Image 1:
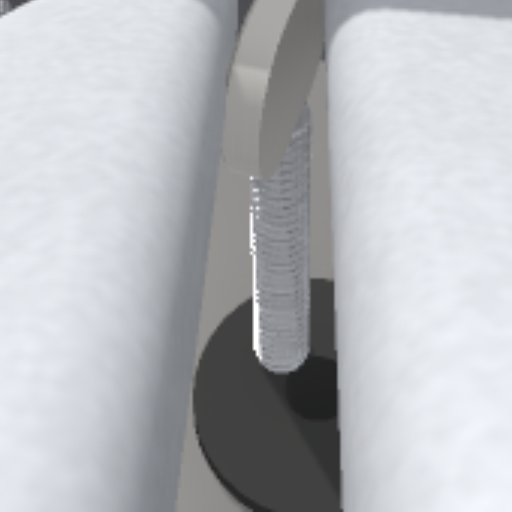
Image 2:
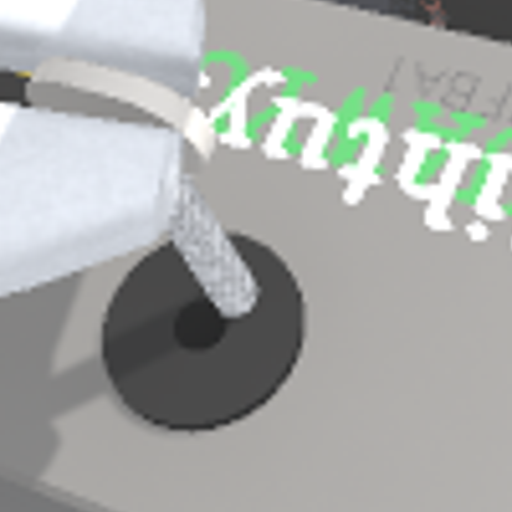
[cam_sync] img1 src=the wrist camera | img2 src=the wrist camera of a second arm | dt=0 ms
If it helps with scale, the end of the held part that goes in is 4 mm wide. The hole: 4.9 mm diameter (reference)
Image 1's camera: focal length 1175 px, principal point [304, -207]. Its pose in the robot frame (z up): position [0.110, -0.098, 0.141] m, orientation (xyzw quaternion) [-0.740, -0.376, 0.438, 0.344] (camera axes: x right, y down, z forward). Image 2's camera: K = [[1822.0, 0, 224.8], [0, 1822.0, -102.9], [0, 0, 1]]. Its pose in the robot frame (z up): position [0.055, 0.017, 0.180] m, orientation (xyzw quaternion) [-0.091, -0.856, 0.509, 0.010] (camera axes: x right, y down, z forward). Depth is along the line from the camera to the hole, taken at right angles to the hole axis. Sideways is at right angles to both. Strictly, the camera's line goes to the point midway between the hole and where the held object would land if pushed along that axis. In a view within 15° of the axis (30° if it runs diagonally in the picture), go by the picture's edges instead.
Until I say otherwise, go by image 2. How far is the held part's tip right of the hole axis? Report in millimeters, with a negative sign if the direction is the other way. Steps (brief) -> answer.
Leading end at [236, 296], hole at [200, 324]
Gap along the axis ≈ 0.2 mm
Pushed straight in, it lands at [237, 297]
Its miss has a component of 45.9 px right
Scale that way ≈ 11.75 px/mm
Offset = 45.9 / 11.75 = 3.9 mm
So: 3.9

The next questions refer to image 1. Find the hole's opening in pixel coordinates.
[318, 388]

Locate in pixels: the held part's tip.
[281, 349]

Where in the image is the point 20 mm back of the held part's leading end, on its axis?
[280, 167]

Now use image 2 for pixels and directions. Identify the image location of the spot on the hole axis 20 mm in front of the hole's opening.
[127, 211]

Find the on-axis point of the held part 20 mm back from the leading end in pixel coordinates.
[163, 181]

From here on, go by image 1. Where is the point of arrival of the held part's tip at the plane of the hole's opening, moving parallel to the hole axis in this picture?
[282, 350]
